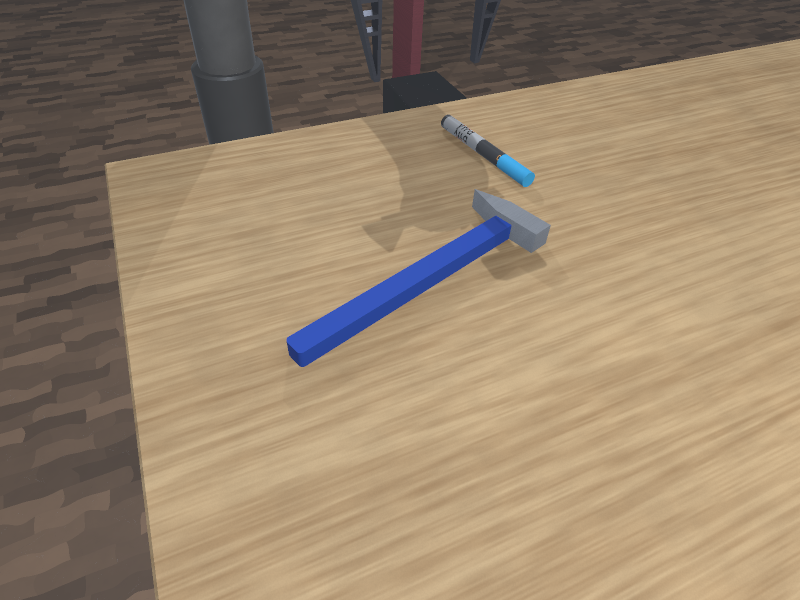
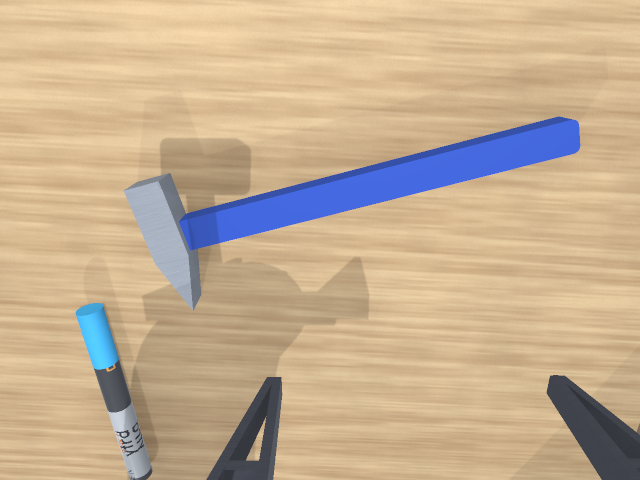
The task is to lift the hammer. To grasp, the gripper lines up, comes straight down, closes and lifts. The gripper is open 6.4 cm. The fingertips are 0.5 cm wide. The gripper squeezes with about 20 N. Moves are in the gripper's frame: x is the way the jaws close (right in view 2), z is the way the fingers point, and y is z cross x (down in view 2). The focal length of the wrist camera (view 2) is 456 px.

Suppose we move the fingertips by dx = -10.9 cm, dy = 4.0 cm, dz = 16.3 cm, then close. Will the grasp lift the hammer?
Yes
